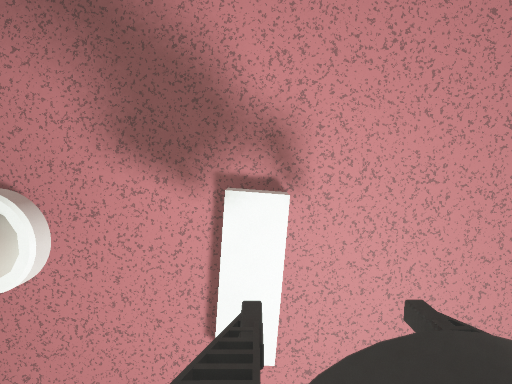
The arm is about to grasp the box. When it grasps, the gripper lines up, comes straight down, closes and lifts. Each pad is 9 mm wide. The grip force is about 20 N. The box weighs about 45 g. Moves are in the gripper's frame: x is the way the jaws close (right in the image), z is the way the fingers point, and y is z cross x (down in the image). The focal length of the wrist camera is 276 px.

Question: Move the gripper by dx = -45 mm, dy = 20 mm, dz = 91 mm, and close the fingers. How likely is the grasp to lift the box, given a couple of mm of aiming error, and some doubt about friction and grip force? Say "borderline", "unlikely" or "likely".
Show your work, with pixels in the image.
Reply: Open fingertips: [206, 277] and [293, 276]
Their height above the table: 16 mm
Way in: clear.
The fingers overlap it by 7 mm from their tips.
Width at the pads: 52 mm
Once gripped, the pads press on it about 5° from head-on.
Weight: about 45 g
Center of mass: [250, 275], 1 mm horizontally from the middle of where it's gripped
The pads can hold that.
Answer: likely
